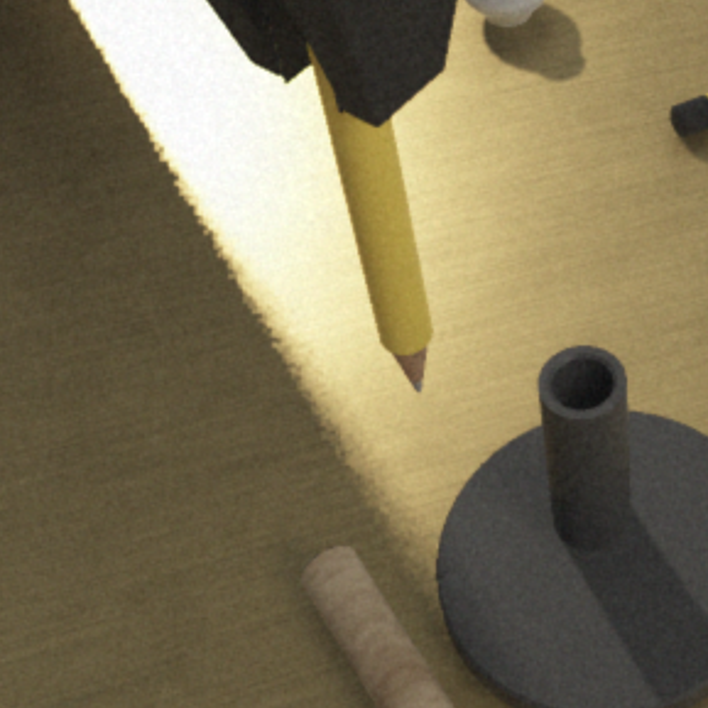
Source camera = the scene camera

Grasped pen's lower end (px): (418, 390)
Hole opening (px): (582, 381)
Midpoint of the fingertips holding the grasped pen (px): (348, 68)
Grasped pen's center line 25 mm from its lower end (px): (401, 312)
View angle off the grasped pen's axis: 35 deg
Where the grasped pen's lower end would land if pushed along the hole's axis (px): (421, 400)
